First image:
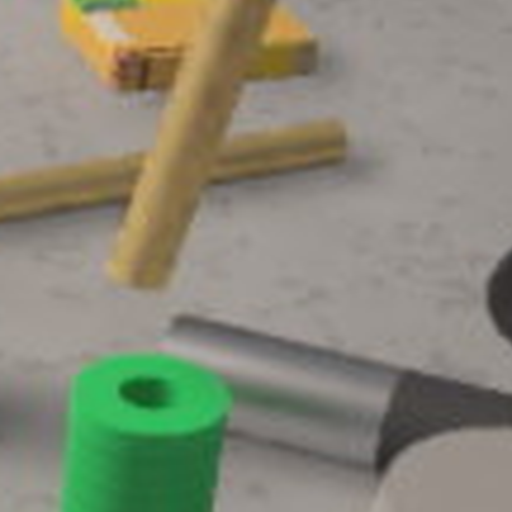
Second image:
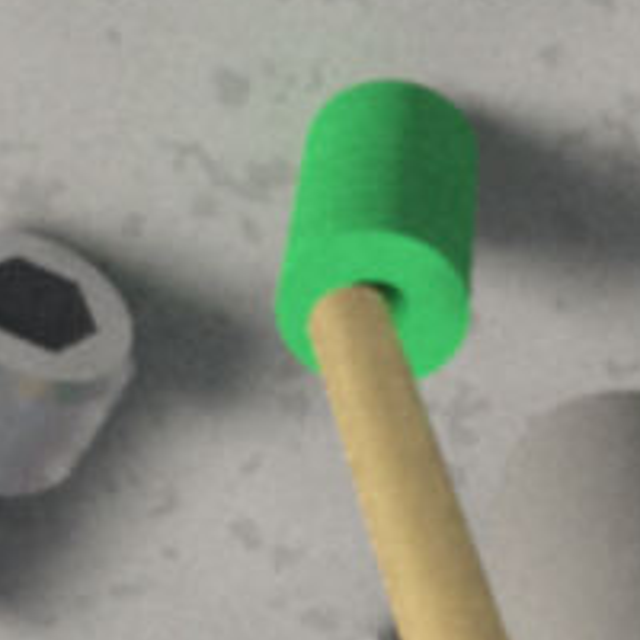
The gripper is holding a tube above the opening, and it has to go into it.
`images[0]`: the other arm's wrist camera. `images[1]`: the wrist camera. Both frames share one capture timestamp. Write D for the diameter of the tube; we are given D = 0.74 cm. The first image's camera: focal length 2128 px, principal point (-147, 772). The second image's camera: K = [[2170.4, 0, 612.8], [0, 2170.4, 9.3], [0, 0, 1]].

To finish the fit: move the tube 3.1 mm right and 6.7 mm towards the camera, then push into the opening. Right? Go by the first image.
No. Swing the tube's rear end 14° left and 7° towards the camera, pivoting on its tip. Then make that move, and slide it straight in.

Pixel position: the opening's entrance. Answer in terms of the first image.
(150, 392)

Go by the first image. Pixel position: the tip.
(137, 277)

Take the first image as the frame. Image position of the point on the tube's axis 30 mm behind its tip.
(231, 27)

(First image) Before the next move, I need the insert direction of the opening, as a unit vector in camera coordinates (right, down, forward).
[-0.01, 0.75, 0.66]

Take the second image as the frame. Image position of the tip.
(349, 321)

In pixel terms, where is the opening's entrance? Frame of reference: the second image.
(373, 311)

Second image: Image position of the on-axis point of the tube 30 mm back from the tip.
(420, 534)

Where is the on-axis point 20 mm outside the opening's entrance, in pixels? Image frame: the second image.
(357, 449)

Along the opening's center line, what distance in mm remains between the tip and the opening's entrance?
11.2 mm

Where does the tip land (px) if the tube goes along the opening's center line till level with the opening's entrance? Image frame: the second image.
(359, 248)

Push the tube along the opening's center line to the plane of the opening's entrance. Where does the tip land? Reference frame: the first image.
(127, 361)
